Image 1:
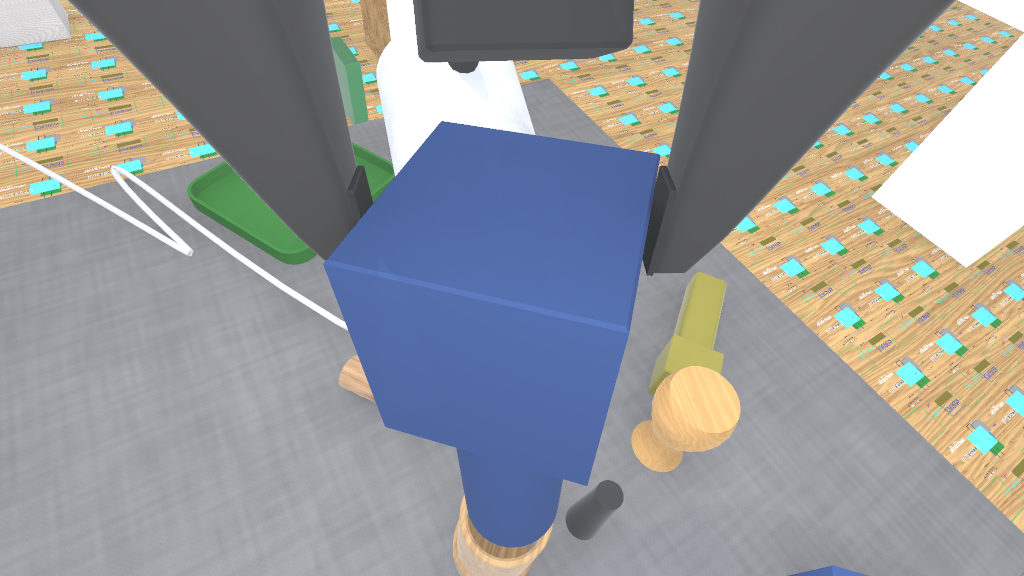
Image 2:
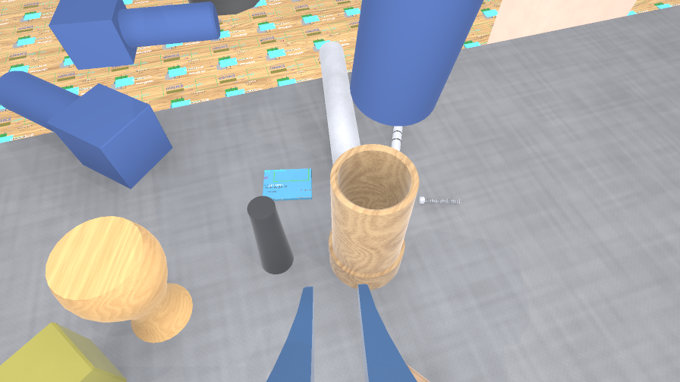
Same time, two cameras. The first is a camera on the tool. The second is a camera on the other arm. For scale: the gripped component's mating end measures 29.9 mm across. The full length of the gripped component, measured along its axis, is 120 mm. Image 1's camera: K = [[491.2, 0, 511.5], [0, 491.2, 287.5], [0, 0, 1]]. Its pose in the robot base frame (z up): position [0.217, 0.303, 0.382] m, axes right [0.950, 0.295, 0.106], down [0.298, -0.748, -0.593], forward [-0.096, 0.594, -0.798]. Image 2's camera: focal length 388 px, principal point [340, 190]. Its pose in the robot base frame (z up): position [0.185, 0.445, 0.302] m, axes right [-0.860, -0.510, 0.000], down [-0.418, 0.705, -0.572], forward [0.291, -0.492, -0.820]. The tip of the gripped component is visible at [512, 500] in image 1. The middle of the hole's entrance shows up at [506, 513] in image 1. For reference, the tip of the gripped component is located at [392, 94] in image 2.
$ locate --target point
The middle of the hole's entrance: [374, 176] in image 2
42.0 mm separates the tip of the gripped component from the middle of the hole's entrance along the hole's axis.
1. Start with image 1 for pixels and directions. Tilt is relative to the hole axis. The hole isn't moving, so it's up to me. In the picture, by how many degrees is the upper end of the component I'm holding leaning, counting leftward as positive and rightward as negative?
6.0°

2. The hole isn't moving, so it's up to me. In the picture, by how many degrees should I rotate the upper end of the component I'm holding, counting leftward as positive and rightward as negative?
-6.0°

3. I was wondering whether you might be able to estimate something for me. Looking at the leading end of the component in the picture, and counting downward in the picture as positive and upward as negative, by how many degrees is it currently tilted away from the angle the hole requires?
+7.2°

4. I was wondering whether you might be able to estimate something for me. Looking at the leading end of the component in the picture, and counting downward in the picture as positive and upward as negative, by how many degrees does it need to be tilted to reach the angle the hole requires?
-7.2°

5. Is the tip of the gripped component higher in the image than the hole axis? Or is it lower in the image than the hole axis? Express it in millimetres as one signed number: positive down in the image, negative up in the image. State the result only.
5

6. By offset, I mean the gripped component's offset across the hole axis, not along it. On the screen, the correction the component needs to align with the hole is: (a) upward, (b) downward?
(a) upward

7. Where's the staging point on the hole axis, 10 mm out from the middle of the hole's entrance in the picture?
[509, 508]

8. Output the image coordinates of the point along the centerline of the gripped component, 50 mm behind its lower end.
[512, 425]

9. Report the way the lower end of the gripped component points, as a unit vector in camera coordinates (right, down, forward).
[0.00, 0.69, 0.72]

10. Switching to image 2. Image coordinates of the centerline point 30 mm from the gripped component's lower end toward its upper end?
[413, 21]

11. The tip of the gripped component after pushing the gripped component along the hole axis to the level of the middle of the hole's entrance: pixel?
[381, 169]

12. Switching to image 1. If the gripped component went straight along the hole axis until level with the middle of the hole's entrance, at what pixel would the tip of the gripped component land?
[501, 526]
